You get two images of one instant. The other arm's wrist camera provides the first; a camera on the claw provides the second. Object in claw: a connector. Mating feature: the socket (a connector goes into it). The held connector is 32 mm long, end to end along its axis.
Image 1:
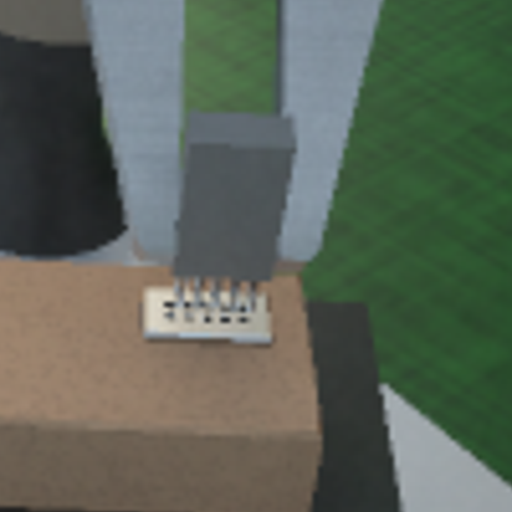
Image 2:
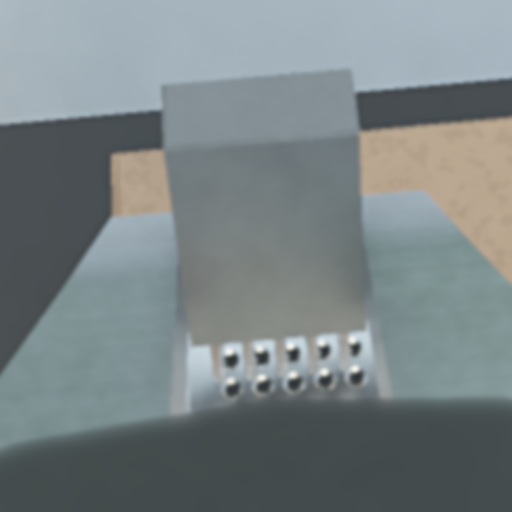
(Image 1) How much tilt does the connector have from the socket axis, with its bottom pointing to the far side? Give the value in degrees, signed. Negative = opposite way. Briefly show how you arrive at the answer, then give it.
Bottom at (214, 301)
30 mm back along its center line: (240, 140)
If it were straight, that would be at (240, 121)
The difference has a component of 17.1 px to the near side
At about 4.27 px/mm, that's 17.1 / 4.27 = 4.0 mm
Its upper end leans asin(4.0 / 30) = 8° that way, so its bottom points to the far side
Final answer: 8

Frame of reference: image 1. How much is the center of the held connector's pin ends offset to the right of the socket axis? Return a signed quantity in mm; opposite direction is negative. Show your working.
Bottom at (214, 301), socket at (206, 312)
Gap along the axis ≈ 2.0 mm
Pushed straight in, it lands at (213, 312)
Its miss has a component of 6.3 px right
Scale that way ≈ 7.16 px/mm
Offset = 6.3 / 7.16 = 0.9 mm
Final answer: 0.9
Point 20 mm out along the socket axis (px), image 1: (223, 195)
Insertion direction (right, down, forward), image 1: [-0.06, 0.75, 0.66]
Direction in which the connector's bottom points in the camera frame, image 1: [-0.05, 0.66, 0.75]
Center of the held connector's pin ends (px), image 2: (281, 358)
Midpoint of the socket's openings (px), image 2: (293, 368)
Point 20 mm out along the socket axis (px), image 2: (281, 254)
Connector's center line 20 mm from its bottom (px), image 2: (268, 210)
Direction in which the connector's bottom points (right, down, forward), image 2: [0.03, 0.71, 0.70]
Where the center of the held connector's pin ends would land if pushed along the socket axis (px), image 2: (282, 369)
